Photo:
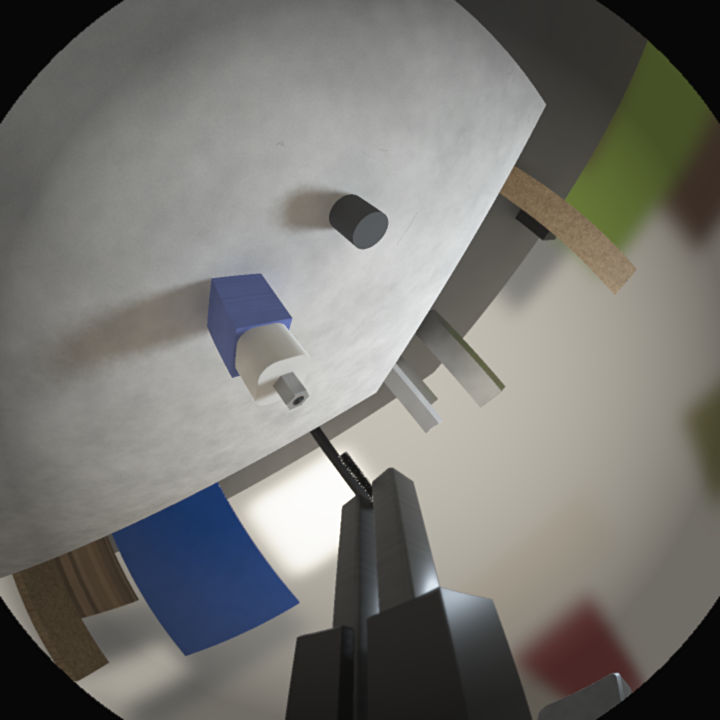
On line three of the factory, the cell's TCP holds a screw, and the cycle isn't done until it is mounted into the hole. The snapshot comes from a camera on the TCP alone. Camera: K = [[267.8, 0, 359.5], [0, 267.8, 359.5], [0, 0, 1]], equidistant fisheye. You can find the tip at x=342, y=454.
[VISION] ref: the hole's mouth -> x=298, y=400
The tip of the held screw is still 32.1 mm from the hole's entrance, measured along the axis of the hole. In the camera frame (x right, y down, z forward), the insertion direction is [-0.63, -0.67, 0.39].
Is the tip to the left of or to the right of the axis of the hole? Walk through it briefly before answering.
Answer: Tip at x=342, y=454, hole at x=298, y=400
Gap along the axis ≈ 32.1 mm
Pushed straight in, it lands at x=301, y=400
Its miss has a component of 2.2 px to the right
Scale that way ≈ 2.11 px/mm
Offset = 2.2 / 2.11 = 1.0 mm
Final answer: Right
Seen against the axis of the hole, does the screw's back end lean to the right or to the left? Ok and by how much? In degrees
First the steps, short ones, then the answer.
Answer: Tip at x=342, y=454
20 mm back along its center line: x=371, y=490
If it were straight, that would be at x=372, y=489
The difference has a component of 1.2 px to the left
At about 2.35 px/mm, that's 1.2 / 2.35 = 0.5 mm
Its back end leans asin(0.5 / 20) = 1° that way, so its tip points to the right
Final answer: Left, 1 degree
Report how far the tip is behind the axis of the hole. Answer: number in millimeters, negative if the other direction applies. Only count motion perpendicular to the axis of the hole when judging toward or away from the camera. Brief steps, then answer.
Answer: Tip at x=342, y=454, hole at x=298, y=400
Gap along the axis ≈ 32.1 mm
Pushed straight in, it lands at x=301, y=400
Its miss has a component of 1.7 px away from the viewer
Scale that way ≈ 0.88 px/mm
Offset = 1.7 / 0.88 = 1.9 mm
Final answer: 1.9
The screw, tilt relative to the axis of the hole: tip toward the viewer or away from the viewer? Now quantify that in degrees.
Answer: Toward, 1 degree
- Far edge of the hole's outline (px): x=300, y=402
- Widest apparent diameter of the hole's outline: 14 px
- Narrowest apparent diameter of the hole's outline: 6 px
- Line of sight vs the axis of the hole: 65 degrees
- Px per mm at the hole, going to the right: 2.1
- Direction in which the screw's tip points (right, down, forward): [-0.61, -0.70, 0.38]
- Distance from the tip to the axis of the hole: 2.2 mm
